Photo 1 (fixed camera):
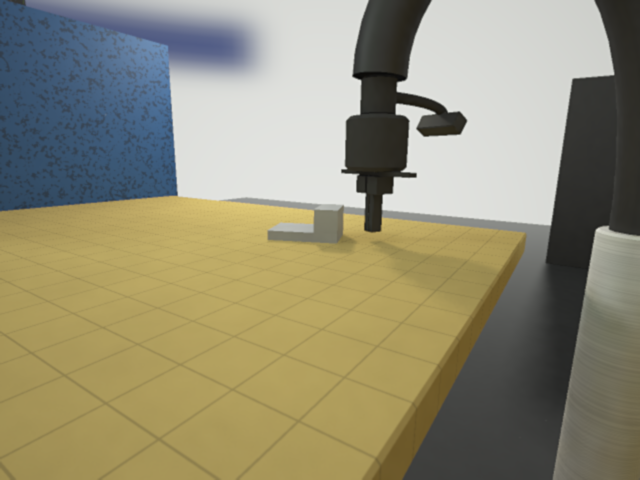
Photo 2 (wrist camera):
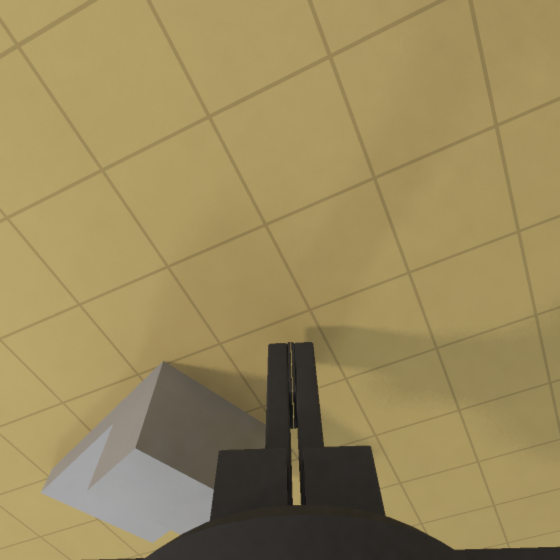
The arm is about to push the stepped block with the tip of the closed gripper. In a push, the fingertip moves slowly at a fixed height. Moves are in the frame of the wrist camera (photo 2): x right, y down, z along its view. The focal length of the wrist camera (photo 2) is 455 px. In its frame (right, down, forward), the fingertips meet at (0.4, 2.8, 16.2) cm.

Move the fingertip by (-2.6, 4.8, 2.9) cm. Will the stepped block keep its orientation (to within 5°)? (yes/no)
no

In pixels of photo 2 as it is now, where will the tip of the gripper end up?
(227, 463)

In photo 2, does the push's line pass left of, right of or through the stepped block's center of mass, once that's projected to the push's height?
Right of it
